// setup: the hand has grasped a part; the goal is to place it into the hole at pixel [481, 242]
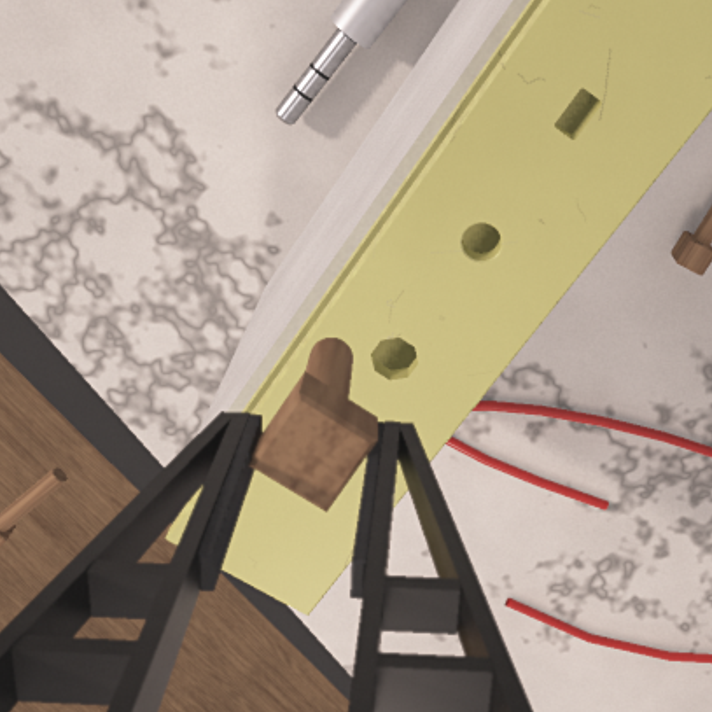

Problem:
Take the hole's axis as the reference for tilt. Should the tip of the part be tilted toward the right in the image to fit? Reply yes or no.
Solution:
yes
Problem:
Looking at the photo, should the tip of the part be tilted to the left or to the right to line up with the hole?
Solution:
To the right.
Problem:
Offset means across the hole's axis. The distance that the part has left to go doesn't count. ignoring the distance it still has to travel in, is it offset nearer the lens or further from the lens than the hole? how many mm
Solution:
further from the lens, 6.2 mm
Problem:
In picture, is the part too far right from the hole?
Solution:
No
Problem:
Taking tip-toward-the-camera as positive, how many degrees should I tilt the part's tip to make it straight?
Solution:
9.8 degrees
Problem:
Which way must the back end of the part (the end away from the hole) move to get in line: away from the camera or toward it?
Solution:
Away from the camera
